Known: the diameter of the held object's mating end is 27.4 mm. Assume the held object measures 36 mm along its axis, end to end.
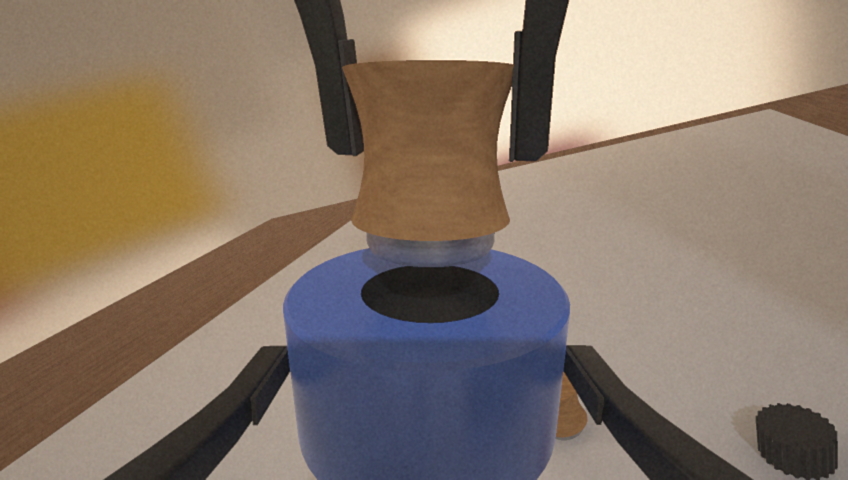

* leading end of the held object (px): [430, 245]
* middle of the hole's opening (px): [429, 289]
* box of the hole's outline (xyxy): [360, 264, 499, 322]
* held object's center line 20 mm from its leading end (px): [430, 152]
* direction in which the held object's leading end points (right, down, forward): [0.00, 0.95, 0.31]
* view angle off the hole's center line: 65°
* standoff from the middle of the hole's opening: 9 mm
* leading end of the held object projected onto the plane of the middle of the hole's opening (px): [430, 283]
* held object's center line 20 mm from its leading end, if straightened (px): [430, 152]
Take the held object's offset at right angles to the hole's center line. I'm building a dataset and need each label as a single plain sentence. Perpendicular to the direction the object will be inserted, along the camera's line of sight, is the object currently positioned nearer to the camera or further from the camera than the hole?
It is positioned further from the camera.
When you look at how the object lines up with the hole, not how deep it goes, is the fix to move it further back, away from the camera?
No
